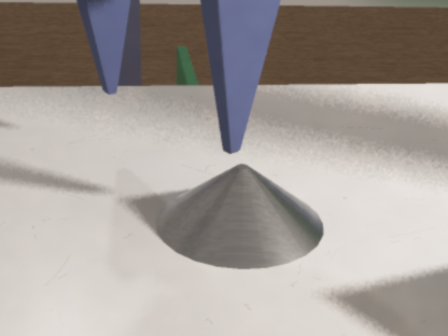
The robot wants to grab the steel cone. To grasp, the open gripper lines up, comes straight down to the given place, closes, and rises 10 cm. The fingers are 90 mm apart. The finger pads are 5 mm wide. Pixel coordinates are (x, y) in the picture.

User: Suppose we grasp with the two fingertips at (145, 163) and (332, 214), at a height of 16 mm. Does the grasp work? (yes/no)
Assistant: no
